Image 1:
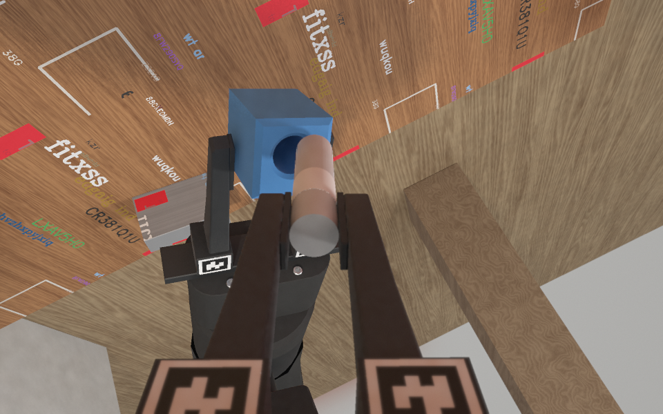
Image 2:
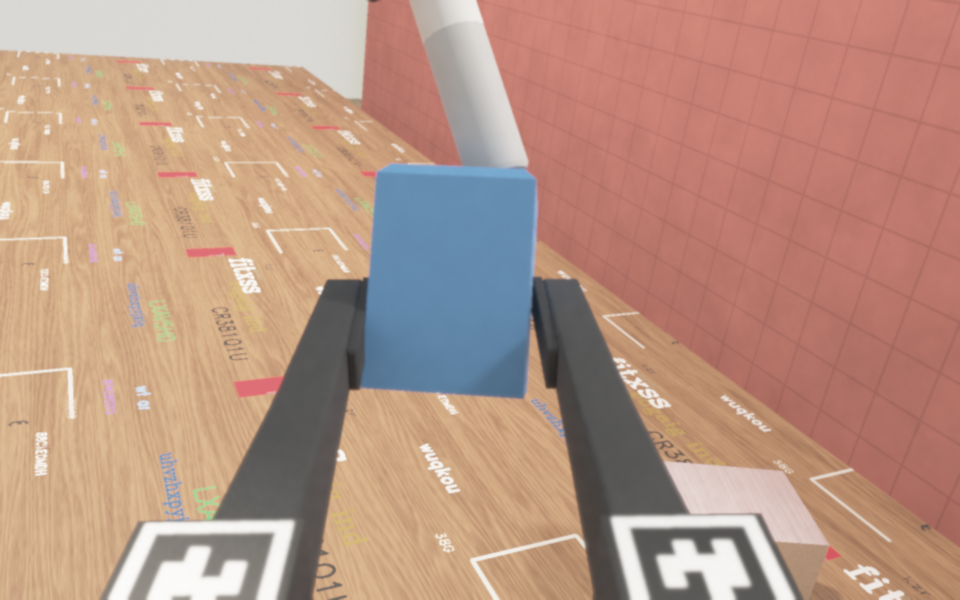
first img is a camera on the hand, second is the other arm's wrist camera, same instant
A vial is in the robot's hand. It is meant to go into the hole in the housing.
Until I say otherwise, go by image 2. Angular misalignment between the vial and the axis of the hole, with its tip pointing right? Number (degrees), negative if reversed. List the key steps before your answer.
Tip at [499, 176]
30 mm back along its center line: [453, 33]
If it were straight, that would be at [508, 26]
The difference has a component of 55.1 px left
At about 5.09 px/mm, that's 55.1 / 5.09 = 10.8 mm
Its rear end leans asin(10.8 / 30) = 21° that way, so its tip points right
Final answer: 21

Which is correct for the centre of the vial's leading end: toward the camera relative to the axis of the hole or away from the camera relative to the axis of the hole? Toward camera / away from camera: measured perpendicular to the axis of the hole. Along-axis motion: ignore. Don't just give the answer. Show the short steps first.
Image 2: tip at [499, 176], hole at [464, 183]
Image 1: tip at [314, 150], hole at [294, 156]
Let g be the gap along the axis, d the offset away from image 2's camera, and s the offset to the right in image 2
s ≈ 6.6 mm
In image 2 it looks 1.7 mm out along the axis: 0.98 g - 0.21 d = 1.7
In image 1 it looks 6.5 mm across the axis (right is positive): 0.62 d + 0.79 s = 6.5
Solving: g = 2.2 mm, d = 2.1 mm
Final answer: Away

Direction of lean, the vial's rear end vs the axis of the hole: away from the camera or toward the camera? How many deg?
1° away
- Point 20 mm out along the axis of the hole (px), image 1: [314, 179]
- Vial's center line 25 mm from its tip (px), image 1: [314, 180]
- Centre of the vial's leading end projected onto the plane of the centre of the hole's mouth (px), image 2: [498, 187]
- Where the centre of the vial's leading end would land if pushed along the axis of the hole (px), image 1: [312, 148]
